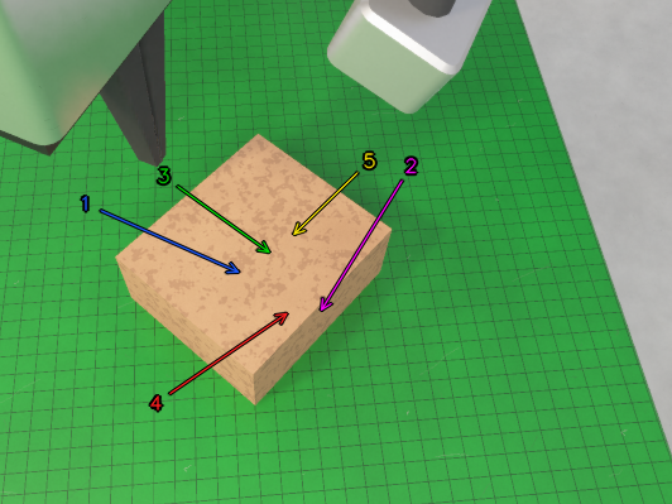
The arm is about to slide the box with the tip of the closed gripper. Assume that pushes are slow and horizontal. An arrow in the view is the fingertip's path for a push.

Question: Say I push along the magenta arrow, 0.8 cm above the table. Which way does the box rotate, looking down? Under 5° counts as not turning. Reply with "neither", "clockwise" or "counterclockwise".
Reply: clockwise
